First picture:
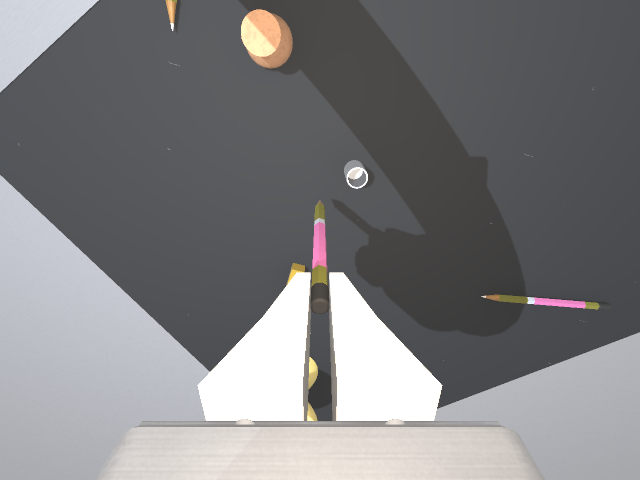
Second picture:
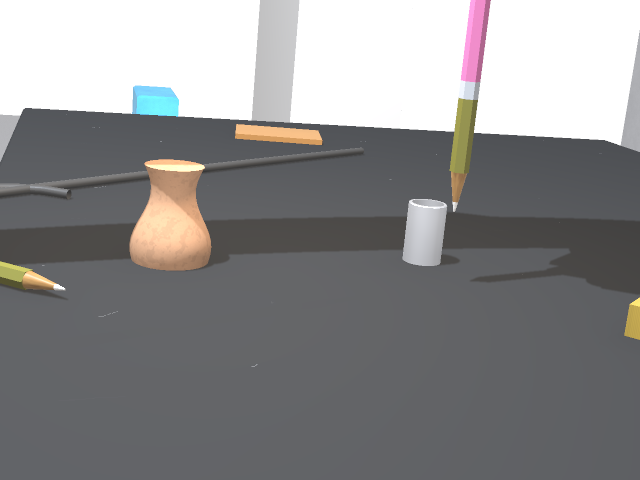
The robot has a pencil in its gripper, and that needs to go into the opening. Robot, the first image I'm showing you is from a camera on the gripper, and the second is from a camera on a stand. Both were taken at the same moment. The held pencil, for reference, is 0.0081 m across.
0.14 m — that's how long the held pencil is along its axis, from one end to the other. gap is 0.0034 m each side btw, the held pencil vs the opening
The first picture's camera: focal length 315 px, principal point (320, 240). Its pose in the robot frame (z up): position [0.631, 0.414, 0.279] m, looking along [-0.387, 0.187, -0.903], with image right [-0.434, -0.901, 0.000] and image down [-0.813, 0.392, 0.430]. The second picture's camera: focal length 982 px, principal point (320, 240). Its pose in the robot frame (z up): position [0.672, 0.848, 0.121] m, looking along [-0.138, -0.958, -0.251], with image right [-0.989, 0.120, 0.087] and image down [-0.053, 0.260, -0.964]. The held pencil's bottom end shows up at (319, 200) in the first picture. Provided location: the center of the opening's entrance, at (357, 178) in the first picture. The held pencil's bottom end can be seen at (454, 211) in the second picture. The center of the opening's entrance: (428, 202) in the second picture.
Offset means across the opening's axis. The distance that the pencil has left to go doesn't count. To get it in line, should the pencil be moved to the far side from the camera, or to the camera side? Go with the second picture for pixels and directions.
To the far side from the camera, 32.9 mm.
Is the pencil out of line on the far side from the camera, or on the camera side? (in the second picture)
On the camera side, 32.9 mm.
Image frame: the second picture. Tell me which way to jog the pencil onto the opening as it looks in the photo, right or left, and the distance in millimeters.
Left, 11.9 millimeters
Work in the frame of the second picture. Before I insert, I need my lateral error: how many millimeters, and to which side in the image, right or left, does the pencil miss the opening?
11.9 mm, right
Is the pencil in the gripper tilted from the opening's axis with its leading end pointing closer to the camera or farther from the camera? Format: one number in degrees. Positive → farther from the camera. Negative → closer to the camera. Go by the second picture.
0
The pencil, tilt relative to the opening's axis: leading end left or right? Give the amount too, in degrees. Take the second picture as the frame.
0°
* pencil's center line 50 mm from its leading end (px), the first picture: (319, 224)
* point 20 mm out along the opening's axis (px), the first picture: (360, 184)
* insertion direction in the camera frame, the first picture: [0.00, -0.43, 0.90]
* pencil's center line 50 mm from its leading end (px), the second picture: (468, 94)
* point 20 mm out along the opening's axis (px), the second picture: (433, 160)
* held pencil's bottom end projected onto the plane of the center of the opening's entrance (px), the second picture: (452, 221)
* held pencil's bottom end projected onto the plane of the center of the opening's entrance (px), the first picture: (319, 199)
